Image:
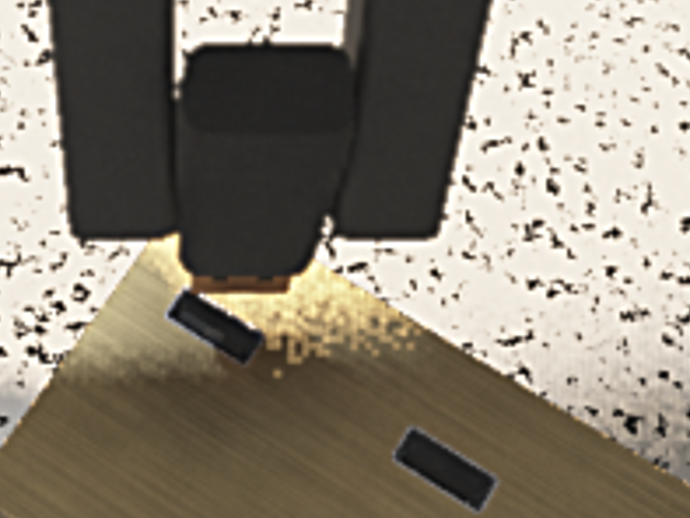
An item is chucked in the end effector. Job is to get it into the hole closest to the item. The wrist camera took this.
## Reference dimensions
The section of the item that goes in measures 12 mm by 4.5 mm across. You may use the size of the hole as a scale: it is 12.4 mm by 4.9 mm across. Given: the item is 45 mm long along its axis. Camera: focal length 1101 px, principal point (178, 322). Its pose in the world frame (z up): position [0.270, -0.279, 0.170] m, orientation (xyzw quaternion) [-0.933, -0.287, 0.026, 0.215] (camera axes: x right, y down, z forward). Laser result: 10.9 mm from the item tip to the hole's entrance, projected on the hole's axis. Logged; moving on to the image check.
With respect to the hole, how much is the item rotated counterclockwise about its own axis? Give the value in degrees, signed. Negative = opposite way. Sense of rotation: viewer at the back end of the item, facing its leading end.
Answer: 33
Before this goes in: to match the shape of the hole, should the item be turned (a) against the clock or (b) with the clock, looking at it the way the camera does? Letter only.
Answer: b
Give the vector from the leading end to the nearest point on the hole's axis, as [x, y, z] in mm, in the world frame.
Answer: [-0.8, -3.7, -0.5]
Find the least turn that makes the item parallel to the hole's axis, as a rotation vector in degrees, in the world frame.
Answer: [0, 0, 0]
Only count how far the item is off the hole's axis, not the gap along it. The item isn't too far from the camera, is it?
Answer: Yes, it is.
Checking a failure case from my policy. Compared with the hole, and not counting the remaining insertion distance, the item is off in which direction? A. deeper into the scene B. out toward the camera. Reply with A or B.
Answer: A
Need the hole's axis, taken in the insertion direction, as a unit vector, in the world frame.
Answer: [0.00, 0.13, -0.99]
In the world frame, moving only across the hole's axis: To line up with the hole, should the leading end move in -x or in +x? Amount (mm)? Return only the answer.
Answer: -x, 0.8 mm
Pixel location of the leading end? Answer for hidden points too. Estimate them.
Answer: (239, 277)
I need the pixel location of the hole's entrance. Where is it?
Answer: (214, 325)
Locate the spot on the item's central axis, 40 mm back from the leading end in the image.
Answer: (263, 118)
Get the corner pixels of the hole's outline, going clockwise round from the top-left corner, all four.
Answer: (185, 286), (264, 335), (244, 365), (165, 315)
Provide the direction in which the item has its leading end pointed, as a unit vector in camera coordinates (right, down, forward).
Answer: [0.00, 0.31, 0.95]
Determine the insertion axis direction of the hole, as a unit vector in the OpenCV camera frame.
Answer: [0.00, 0.31, 0.95]
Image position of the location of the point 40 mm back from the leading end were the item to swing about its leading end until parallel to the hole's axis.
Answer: (263, 118)
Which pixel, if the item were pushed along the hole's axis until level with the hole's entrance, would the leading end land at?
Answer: (235, 306)
